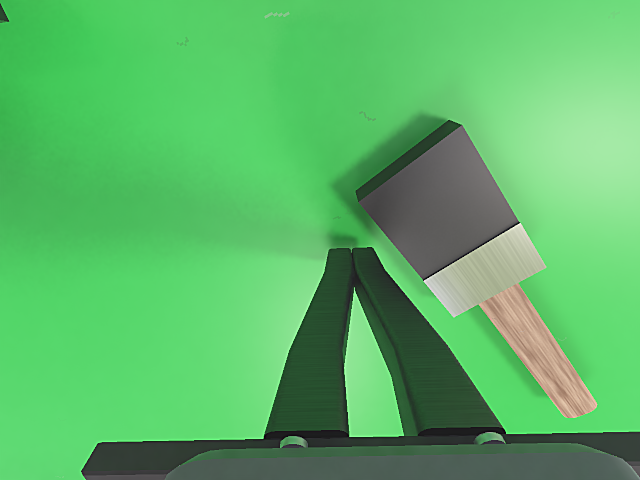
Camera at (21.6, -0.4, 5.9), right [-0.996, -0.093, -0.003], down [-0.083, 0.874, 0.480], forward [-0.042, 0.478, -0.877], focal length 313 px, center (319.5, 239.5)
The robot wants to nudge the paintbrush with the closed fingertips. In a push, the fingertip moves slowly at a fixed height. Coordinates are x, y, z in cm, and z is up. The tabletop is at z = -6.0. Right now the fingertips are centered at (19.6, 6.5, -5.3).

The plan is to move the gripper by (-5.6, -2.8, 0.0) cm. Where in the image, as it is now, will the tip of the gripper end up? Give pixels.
(505, 209)

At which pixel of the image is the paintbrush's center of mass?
(493, 288)

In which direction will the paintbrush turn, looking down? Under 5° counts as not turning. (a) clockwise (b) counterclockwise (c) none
a

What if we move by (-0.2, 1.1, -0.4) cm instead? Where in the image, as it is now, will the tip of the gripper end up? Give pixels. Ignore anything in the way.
(351, 276)

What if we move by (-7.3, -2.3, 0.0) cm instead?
(542, 224)
